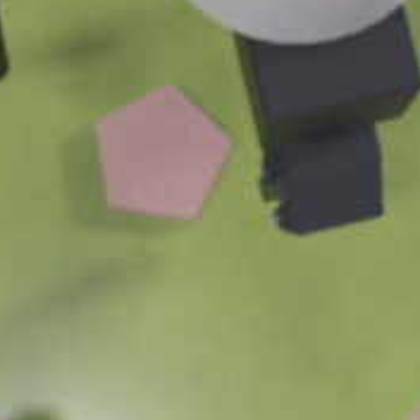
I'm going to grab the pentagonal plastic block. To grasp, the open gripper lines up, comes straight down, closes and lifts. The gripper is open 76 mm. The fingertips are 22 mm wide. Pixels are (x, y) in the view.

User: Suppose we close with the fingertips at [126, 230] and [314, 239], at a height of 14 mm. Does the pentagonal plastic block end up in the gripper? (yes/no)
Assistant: no
